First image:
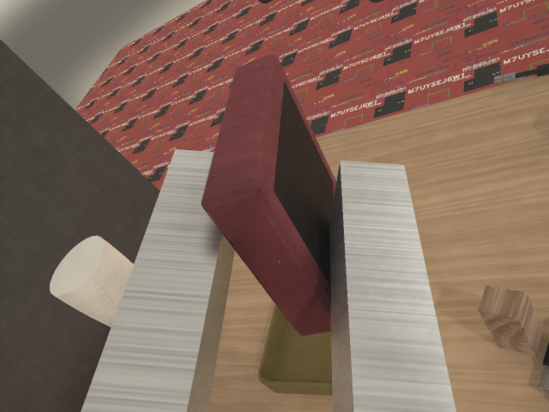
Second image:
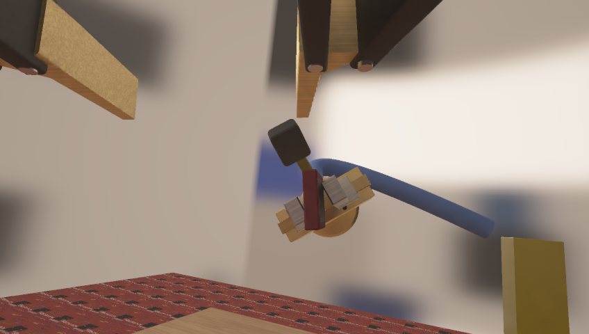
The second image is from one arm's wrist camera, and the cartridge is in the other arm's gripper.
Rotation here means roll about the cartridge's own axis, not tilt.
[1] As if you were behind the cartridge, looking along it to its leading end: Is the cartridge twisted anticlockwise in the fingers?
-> yes

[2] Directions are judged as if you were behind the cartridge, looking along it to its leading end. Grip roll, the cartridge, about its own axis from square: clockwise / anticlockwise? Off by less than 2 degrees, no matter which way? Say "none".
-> anticlockwise

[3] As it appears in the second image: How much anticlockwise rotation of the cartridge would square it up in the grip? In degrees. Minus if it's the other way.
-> 26
